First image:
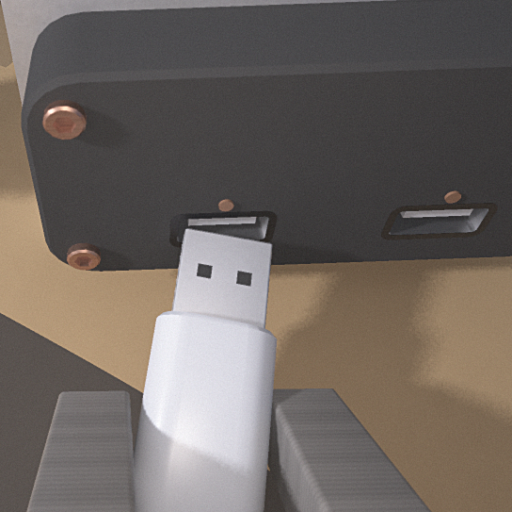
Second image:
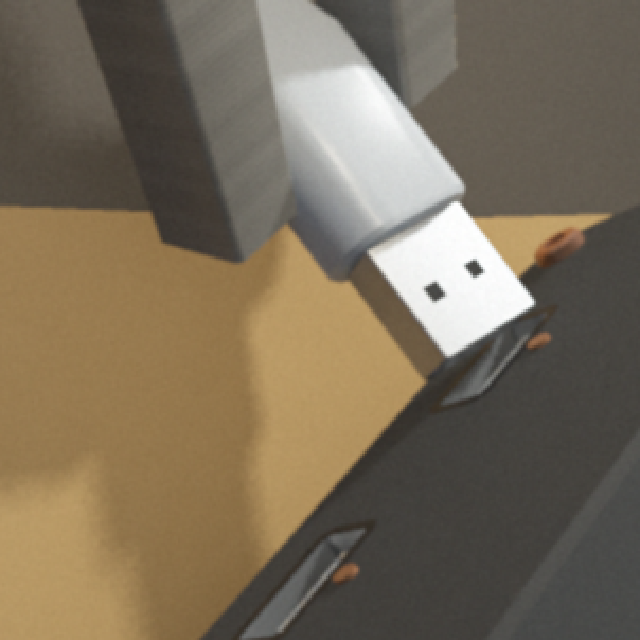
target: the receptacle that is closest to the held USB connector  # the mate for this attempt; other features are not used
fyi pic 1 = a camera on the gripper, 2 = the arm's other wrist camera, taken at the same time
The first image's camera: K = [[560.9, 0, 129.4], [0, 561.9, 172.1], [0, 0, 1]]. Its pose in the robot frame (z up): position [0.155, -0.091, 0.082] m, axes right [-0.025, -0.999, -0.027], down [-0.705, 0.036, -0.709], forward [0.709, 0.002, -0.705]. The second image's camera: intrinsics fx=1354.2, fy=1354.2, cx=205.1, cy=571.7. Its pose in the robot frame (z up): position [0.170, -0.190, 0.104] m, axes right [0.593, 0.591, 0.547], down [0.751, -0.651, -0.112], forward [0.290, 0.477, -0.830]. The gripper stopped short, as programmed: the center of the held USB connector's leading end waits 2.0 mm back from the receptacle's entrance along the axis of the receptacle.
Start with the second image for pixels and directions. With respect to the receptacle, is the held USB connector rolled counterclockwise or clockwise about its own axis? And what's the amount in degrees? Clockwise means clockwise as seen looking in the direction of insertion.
3 degrees clockwise

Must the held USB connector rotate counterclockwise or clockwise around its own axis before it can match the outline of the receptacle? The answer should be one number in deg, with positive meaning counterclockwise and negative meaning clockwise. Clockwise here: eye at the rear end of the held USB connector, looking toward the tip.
3

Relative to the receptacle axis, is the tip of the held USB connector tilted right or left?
right

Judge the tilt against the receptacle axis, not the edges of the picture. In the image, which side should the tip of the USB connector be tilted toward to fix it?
Left

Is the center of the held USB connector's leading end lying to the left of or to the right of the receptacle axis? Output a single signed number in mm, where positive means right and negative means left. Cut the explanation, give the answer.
0

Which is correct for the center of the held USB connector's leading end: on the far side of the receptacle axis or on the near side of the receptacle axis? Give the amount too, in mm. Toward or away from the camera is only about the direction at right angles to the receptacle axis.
0 mm

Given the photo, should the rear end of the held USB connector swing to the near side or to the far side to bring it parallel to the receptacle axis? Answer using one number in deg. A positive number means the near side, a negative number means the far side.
22

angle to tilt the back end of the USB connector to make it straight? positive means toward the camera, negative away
+22°
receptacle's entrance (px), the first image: [222, 229]
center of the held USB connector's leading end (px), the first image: [226, 240]
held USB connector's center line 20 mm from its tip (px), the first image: [208, 389]
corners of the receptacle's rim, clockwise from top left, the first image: [178, 219], [269, 216], [264, 239], [177, 242]
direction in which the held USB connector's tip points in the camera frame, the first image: [0.19, -0.88, 0.44]
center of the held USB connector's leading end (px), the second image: [480, 343]
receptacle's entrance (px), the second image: [494, 358]
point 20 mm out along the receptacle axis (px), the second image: [370, 172]
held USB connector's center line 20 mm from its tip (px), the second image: [348, 168]
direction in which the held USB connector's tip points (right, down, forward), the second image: [0.58, 0.81, -0.09]
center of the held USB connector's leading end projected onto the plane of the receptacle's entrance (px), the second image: [492, 361]
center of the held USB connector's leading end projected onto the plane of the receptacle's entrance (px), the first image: [224, 229]

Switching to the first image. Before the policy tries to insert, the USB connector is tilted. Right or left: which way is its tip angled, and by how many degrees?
Right, 16 degrees

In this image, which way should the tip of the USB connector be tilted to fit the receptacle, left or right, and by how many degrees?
Left, 16 degrees
